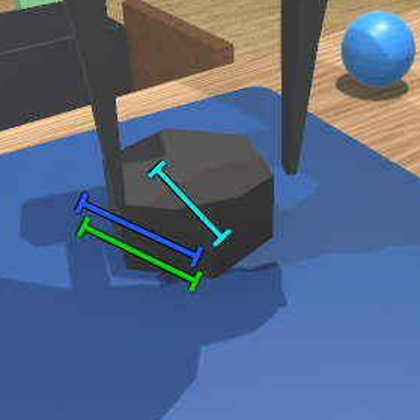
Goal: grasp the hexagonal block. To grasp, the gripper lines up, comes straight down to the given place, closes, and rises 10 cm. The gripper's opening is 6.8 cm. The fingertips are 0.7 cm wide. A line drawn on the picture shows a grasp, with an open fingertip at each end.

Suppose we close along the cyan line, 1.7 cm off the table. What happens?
A finger hits the hexagonal block on the way in.
